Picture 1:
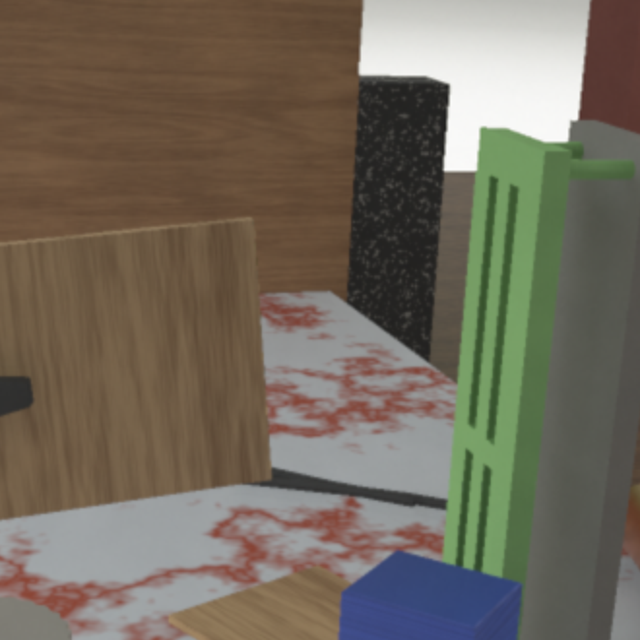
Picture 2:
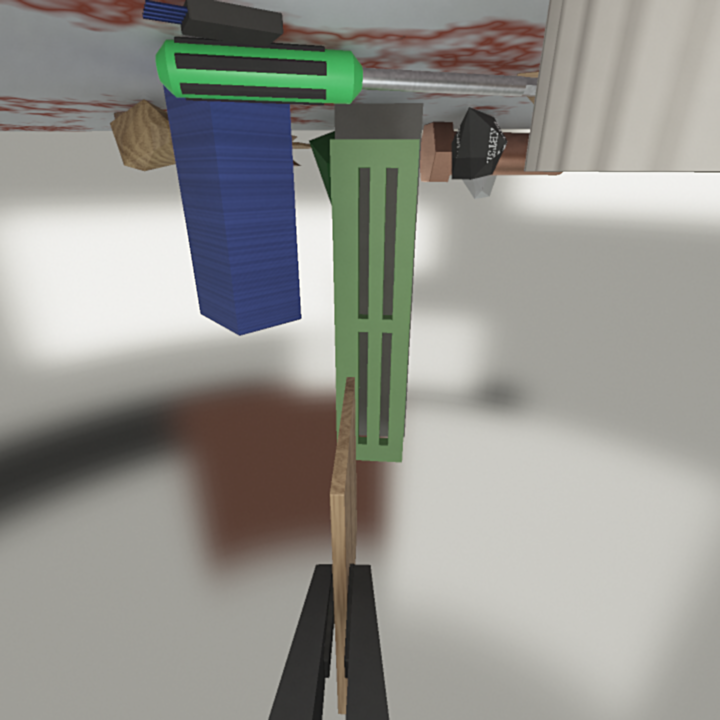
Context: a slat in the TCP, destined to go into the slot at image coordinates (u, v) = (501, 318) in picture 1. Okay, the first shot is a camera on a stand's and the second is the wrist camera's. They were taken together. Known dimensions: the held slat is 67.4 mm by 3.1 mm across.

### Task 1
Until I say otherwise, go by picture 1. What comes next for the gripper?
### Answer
Tilt the slat's tail end 5° up in the image and 6° toward the camera, pivoting on its leading end. Shift the slat 6.0 mm up in the image and 3.2 mm toward the camera. Then push it straight in.
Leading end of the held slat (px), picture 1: (262, 352)
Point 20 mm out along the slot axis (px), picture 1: (431, 320)
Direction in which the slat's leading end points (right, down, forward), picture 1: [0.95, -0.14, 0.26]
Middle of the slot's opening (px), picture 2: (362, 391)
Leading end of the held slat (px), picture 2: (352, 456)
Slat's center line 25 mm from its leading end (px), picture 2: (349, 496)
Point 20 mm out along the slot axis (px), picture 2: (359, 411)
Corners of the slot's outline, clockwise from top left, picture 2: (358, 331), (368, 332), (366, 444), (357, 444)
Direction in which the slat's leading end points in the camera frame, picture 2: [0.02, -0.31, 0.95]
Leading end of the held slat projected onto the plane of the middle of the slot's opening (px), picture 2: (365, 380)
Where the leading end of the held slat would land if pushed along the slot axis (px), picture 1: (497, 341)
